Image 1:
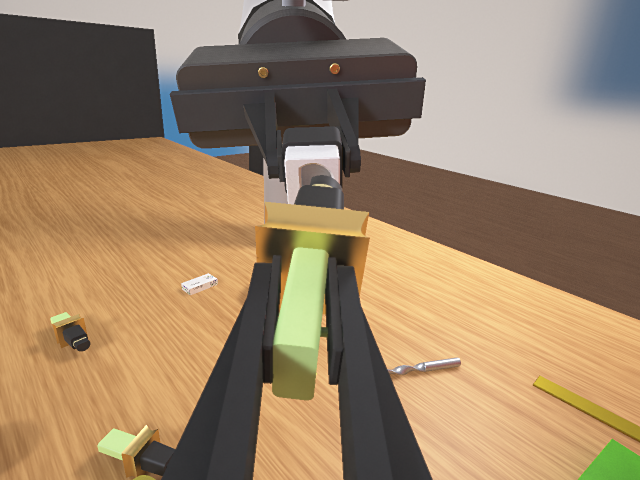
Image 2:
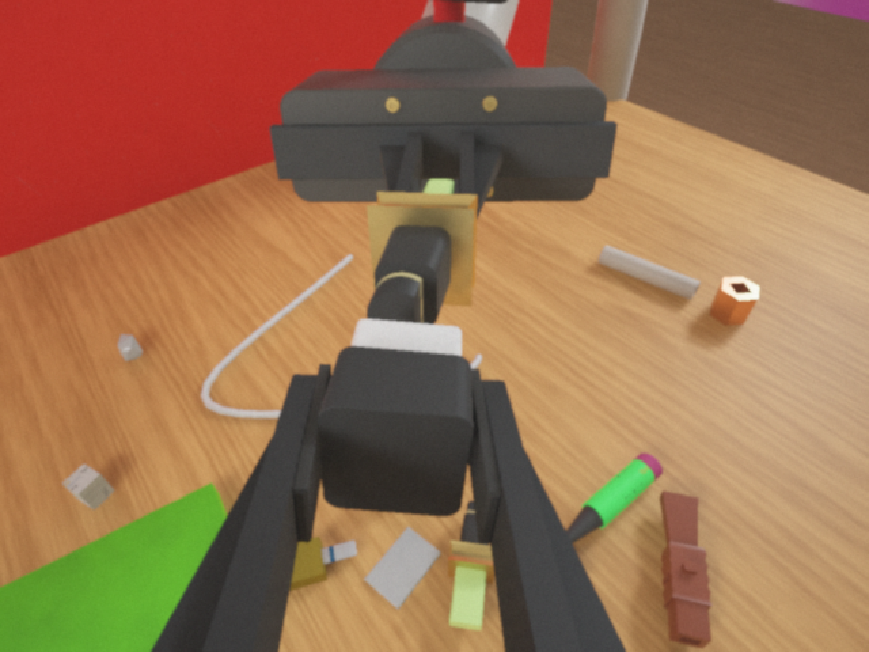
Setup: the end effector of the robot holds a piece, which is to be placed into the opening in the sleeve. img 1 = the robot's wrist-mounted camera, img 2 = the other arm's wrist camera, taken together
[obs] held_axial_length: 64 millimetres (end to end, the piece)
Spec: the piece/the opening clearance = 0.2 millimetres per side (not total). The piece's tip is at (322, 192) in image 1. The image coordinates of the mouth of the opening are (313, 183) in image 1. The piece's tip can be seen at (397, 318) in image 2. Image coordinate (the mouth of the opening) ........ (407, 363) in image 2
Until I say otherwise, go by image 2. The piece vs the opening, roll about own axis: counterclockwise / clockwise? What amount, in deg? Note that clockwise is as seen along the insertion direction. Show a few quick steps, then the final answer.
Across its tip, its midline runs from (373, 317) to (421, 320)
Matched to the opening, that would run from (373, 315) to (421, 322)
So it's rolled about 5° clockwise
Answer: clockwise, 5°
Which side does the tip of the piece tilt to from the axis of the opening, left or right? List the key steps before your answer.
Tip at (397, 318)
50 mm back along its center line: (434, 224)
If it were straight, that would be at (415, 219)
The difference has a component of 19.5 px right
At about 3.7 px/mm, that's 19.5 / 3.7 = 5.3 mm
Its tail end leans asin(5.3 / 50) = 6° that way, so its tip points left
Answer: left
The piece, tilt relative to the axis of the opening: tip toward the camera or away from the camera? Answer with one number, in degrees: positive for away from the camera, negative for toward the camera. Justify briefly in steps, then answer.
Tip at (397, 318)
50 mm back along its center line: (434, 224)
If it were straight, that would be at (415, 219)
The difference has a component of 1.3 px away from the camera
At about 3.48 px/mm, that's 1.3 / 3.48 = 0.4 mm
Its tail end leans asin(0.4 / 50) = 0° that way
Answer: 0
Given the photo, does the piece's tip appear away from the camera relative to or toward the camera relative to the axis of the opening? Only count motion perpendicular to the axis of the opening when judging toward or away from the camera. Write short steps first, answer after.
Image 2: tip at (397, 318), opening at (407, 363)
Image 1: tip at (322, 192), opening at (313, 183)
Let g be the gap along the axis, d the offset away from image 2's camera, and s the offset to the right in image 2
s ≈ -3.1 mm
In image 2 it looks 8.2 mm out along the axis: 0.61 g - 0.79 d - 0.02 s = 8.2
In image 1 it looks 2.9 mm out along the axis: 0.46 g + 0.88 d + 0.1 s = 2.9
Solving: g = 10.8 mm, d = -2.0 mm
Answer: toward
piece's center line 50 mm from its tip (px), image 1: (303, 314)
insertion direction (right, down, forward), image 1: [-0.02, -0.58, 0.81]
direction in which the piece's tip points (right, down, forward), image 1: [0.08, -0.60, 0.80]
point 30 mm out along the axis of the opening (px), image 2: (418, 282)
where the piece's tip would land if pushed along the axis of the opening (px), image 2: (391, 351)
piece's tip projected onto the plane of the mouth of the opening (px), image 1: (321, 176)
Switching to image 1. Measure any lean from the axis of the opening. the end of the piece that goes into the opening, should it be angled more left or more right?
left
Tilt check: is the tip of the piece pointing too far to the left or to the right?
right
